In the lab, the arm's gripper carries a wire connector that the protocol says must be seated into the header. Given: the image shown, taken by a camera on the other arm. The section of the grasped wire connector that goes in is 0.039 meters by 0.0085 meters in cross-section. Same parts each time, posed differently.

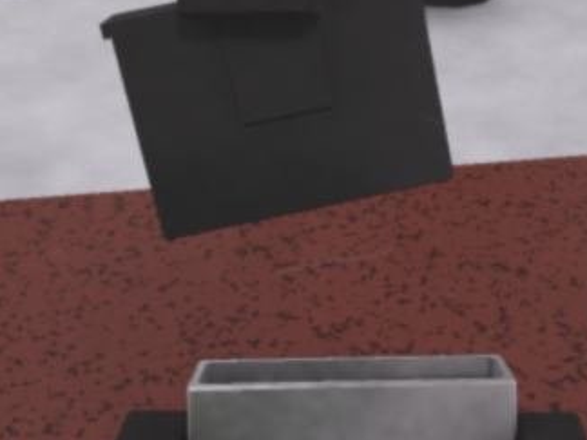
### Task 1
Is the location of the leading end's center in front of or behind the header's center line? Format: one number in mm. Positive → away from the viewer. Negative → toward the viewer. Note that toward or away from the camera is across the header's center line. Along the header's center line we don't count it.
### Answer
3
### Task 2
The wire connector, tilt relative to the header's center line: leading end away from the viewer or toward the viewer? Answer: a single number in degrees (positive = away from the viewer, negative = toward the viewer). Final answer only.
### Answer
12
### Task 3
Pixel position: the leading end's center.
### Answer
(309, 199)
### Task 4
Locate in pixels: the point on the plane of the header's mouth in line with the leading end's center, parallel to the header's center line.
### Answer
(310, 364)

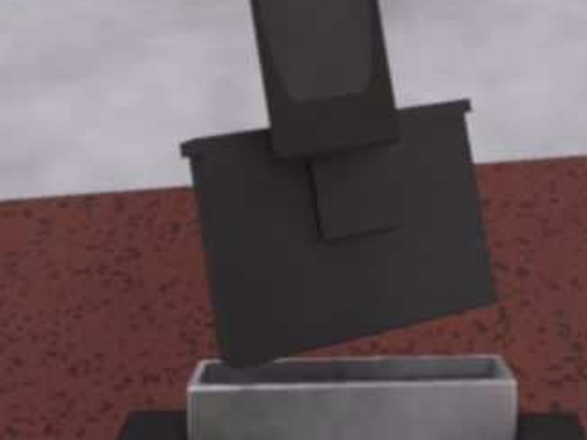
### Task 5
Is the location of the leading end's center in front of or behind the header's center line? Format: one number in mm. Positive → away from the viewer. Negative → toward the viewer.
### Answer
4
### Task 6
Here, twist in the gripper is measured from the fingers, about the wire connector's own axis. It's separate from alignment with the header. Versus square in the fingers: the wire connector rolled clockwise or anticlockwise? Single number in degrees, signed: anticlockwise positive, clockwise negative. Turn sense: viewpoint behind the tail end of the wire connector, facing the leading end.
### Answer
20
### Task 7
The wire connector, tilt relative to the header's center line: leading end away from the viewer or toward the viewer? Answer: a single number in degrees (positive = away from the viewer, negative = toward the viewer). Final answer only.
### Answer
-5
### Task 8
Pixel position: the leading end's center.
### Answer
(363, 331)
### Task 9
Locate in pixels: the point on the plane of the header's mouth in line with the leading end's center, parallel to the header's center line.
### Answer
(363, 360)

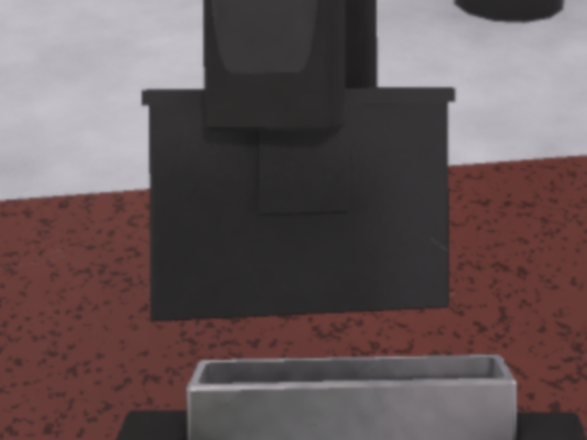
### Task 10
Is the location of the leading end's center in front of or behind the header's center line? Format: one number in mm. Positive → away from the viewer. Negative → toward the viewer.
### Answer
2
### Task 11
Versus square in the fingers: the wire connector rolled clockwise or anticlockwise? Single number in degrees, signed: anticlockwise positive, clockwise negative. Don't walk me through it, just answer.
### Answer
19
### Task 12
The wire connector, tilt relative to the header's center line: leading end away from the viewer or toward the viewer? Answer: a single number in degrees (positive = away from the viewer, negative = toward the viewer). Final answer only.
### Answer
0
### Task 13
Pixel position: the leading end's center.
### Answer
(301, 307)
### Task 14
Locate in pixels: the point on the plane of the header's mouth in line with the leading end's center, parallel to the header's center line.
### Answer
(301, 366)

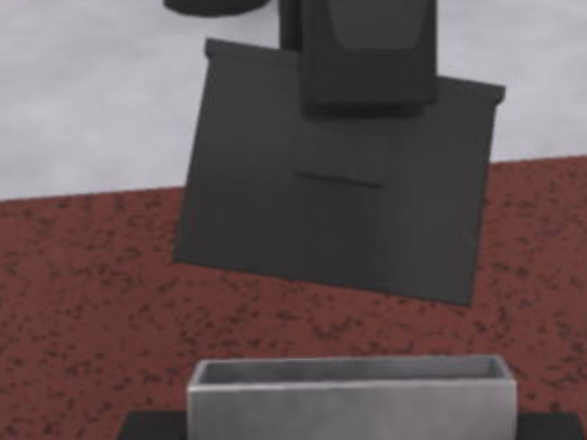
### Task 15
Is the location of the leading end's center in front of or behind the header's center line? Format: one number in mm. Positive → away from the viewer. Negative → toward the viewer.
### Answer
0
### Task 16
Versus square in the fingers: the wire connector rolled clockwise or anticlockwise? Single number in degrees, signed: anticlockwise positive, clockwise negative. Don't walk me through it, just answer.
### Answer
-11
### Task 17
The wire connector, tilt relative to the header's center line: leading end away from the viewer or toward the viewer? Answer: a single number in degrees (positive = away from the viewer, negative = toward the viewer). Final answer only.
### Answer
-11
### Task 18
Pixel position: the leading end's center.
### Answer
(321, 283)
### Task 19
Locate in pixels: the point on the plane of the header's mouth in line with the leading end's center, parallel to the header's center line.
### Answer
(322, 371)

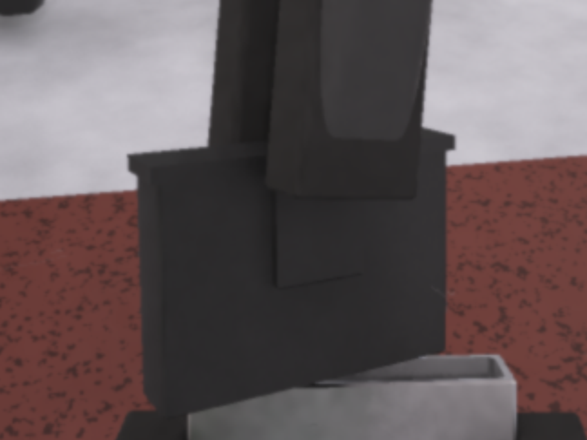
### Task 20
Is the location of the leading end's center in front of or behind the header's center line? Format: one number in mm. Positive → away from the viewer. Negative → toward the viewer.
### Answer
-5
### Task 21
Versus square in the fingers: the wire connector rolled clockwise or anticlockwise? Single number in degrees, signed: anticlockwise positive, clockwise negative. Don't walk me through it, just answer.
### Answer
0
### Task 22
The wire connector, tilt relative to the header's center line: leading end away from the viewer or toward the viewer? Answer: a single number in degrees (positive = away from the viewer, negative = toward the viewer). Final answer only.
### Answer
6
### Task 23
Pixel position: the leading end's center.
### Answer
(302, 371)
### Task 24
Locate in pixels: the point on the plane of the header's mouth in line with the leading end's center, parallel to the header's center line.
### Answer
(302, 382)

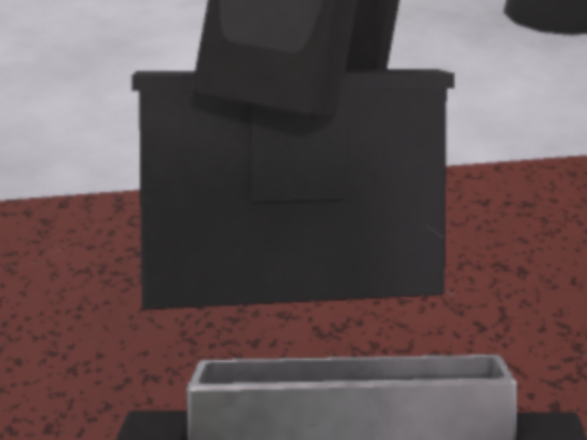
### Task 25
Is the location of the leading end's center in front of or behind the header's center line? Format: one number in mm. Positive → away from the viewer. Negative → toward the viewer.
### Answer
0
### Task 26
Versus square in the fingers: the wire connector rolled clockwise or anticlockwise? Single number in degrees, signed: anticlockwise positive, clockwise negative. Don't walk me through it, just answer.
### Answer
23
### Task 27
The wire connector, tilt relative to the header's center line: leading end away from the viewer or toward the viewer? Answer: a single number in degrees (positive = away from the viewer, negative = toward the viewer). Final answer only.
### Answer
4
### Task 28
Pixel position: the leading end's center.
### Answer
(294, 293)
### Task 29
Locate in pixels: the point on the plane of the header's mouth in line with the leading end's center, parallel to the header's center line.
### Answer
(295, 371)

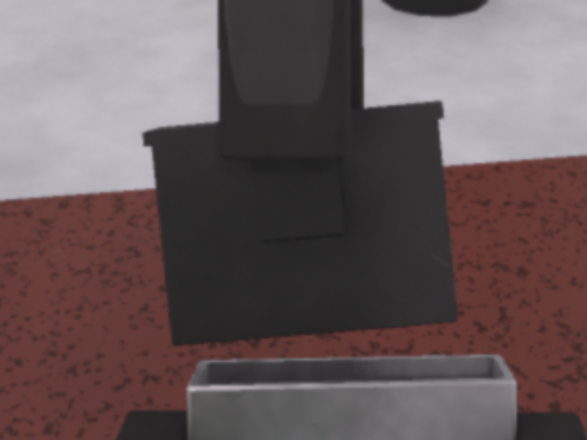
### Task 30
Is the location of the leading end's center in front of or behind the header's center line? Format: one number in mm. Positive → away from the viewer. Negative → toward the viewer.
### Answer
6
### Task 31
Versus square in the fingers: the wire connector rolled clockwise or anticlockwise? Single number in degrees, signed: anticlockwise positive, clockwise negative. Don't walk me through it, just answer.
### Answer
2
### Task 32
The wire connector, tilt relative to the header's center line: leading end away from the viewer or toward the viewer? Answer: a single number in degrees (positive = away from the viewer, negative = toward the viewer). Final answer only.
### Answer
1
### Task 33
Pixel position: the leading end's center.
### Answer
(316, 325)
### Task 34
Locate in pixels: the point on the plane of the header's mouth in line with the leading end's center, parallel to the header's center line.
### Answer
(316, 356)

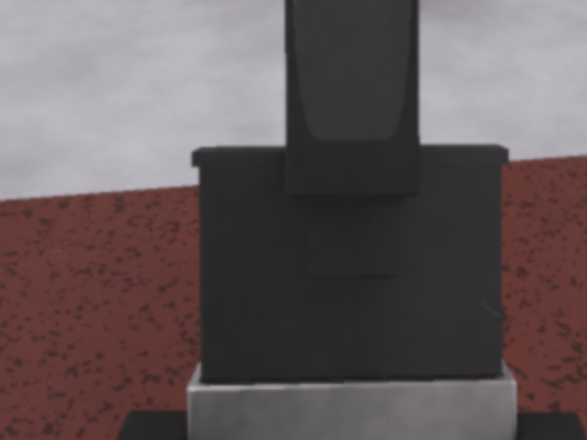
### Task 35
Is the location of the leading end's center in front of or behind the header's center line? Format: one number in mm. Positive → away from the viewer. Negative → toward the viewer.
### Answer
0
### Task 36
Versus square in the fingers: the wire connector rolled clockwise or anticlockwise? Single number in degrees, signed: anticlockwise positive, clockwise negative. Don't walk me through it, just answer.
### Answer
0
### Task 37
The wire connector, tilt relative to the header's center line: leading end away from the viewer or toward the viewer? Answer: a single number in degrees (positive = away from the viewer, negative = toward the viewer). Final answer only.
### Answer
0
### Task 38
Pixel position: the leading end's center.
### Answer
(351, 368)
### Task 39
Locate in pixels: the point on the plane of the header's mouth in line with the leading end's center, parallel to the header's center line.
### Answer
(351, 369)
